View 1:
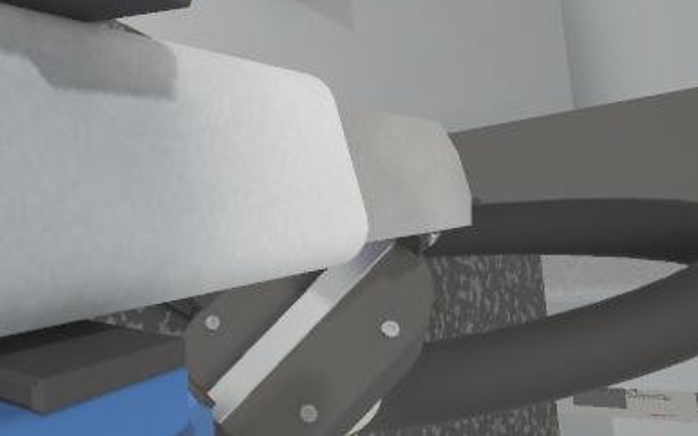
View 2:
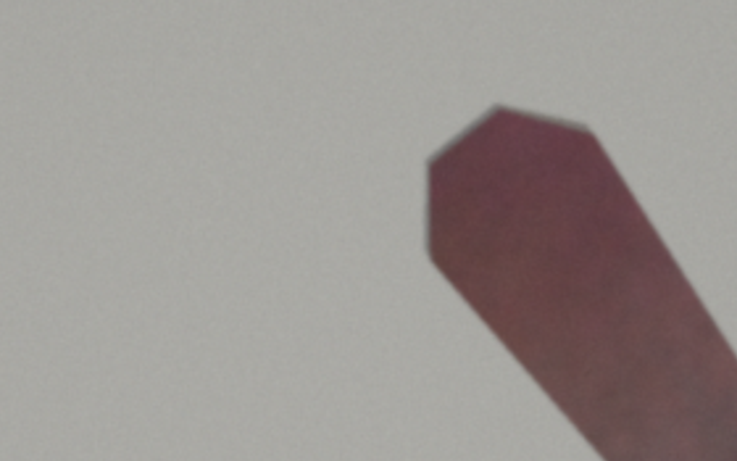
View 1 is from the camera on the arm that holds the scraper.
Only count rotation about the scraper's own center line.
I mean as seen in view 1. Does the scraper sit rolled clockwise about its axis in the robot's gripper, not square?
No

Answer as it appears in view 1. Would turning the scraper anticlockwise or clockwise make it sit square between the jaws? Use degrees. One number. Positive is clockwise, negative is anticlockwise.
+16
